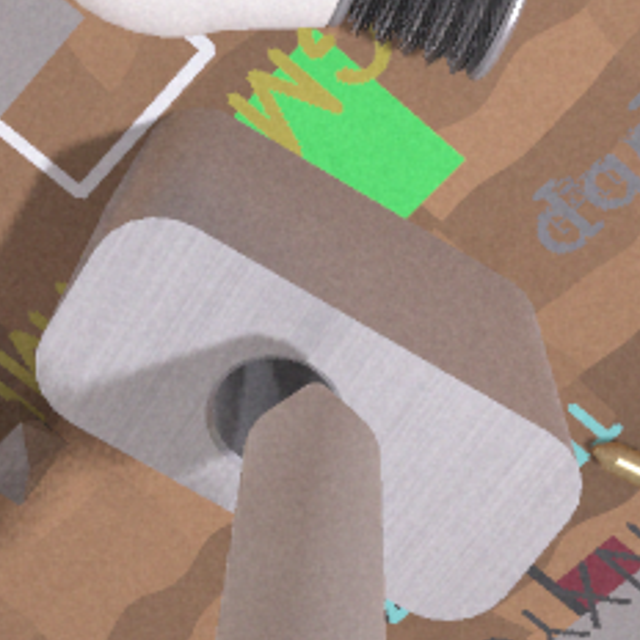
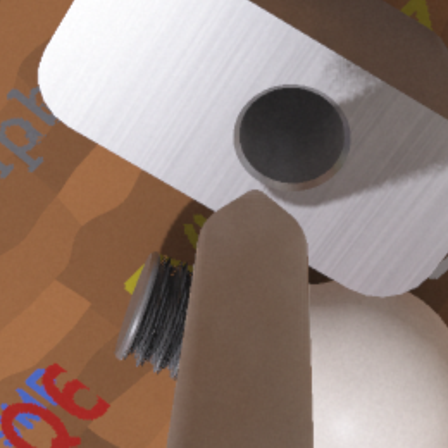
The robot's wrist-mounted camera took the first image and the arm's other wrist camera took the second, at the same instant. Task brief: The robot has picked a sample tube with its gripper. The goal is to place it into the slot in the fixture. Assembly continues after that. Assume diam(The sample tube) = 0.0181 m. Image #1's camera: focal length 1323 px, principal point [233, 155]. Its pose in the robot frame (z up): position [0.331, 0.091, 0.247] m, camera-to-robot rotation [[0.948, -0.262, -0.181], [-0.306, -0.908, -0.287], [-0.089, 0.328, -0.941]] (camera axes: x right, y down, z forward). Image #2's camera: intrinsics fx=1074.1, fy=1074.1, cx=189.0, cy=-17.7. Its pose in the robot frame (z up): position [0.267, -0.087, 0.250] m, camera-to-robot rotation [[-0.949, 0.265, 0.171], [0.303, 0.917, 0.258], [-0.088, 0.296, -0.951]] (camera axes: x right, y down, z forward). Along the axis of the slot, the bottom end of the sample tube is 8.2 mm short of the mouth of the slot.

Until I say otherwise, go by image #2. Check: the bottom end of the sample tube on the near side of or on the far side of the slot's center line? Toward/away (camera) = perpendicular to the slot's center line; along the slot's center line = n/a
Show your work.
Image #2: tip at [255, 200], slot at [291, 138]
Image #1: tip at [315, 396], slot at [275, 417]
Let g be the gap along the axis, d the offset away from image #2's camera, and s the offset to the right in image #2
s ≈ -6.2 mm
In image #2 it looks 11.0 mm out along the axis: 0.43 g + 0.9 d + 0.03 s = 11.0
In image #1 it looks -3.6 mm out along the axis: 0.51 g - 0.86 d + 0.08 s = -3.6
Solving: g = 8.2 mm, d = 8.5 mm
Answer: far side

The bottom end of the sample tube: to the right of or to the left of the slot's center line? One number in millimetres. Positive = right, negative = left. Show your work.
Tip at [255, 200], slot at [291, 138]
Gap along the axis ≈ 8.2 mm
Pushed straight in, it lands at [256, 179]
Its miss has a component of 33.8 px left
Scale that way ≈ 5.45 px/mm
Offset = 33.8 / 5.45 = 6.2 mm
Answer: -6.2
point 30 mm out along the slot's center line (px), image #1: [261, 535]
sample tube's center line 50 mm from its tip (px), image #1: [301, 627]
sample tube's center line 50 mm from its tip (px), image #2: [244, 383]
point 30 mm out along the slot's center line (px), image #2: [292, 222]
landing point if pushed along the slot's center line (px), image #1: [317, 369]

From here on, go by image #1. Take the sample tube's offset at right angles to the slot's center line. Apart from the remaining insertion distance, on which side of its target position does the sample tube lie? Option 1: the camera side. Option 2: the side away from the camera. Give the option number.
1

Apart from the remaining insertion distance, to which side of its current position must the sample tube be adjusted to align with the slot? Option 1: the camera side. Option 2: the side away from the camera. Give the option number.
2
